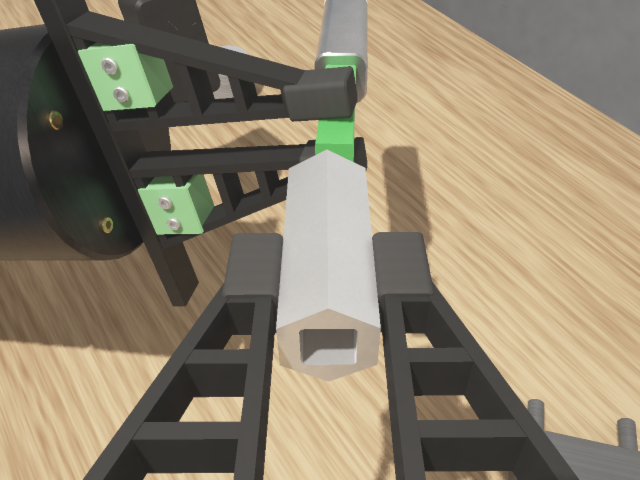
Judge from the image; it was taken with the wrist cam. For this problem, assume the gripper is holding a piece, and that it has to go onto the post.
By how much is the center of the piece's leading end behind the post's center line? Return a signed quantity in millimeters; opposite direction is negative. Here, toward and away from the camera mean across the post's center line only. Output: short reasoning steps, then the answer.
Leading end at (327, 185), post at (334, 160)
Gap along the axis ≈ 10.0 mm
Pushed straight on, it lands at (329, 163)
Its miss has a component of 2.9 px away from the viewer
Scale that way ≈ 3.46 px/mm
Offset = 2.9 / 3.46 = 0.8 mm
Answer: +0.8
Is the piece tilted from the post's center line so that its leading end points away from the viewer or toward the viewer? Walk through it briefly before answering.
If it were straight, the piece would be seen about 34° from end-on
It's seen about 36° from end-on
Its rear end leans 36 - 34 = 2° away from the viewer, so its leading end points toward the viewer
Answer: toward
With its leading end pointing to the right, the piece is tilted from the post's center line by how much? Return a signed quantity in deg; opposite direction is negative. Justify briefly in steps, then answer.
Leading end at (327, 185)
30 mm back along its center line: (327, 275)
If it were straight, that would be at (319, 270)
The difference has a component of 8.9 px to the right
At about 5.11 px/mm, that's 8.9 / 5.11 = 1.7 mm
Its rear end leans asin(1.7 / 30) = 3° that way, so its leading end points to the left
Answer: -3
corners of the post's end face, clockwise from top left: (315, 143), (354, 144), (353, 177), (315, 176)
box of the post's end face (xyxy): [315, 143, 354, 177]
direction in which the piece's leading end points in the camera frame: [0.00, -0.66, 0.75]
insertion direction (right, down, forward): [0.05, -0.62, 0.78]
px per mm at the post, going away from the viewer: 3.5
